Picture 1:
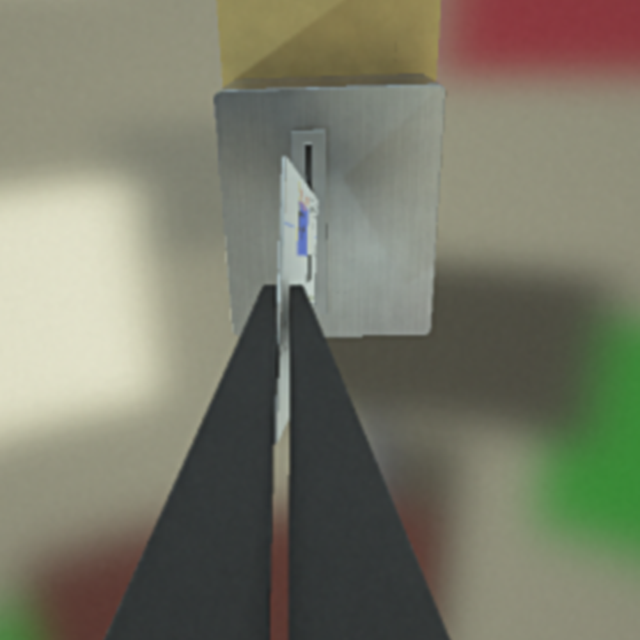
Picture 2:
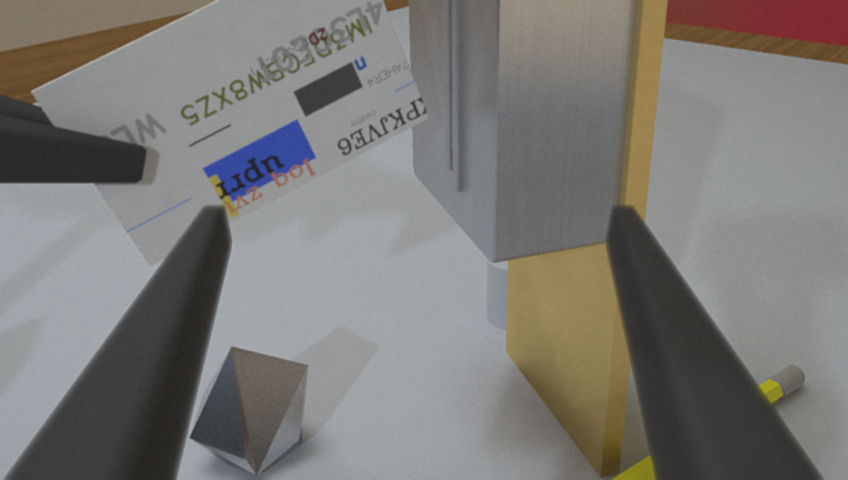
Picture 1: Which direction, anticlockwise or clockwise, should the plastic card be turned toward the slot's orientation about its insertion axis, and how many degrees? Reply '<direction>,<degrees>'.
anticlockwise,2

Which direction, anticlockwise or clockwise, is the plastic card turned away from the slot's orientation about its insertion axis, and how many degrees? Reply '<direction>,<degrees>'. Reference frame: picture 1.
clockwise,2

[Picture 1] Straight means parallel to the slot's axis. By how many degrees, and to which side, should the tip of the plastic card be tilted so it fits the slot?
4° to the left

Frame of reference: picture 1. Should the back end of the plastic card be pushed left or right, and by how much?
Right, 4°

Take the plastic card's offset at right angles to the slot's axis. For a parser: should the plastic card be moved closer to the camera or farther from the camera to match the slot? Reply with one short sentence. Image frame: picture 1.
It should be moved closer to the camera.

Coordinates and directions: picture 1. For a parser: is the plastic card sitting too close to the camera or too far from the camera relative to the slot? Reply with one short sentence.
It is too far from the camera.

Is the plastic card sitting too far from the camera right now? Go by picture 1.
Yes

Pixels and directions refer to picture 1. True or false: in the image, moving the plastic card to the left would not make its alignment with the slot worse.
True

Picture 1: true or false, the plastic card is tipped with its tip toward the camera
false

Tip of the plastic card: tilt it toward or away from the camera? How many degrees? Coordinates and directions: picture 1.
Toward, 20°
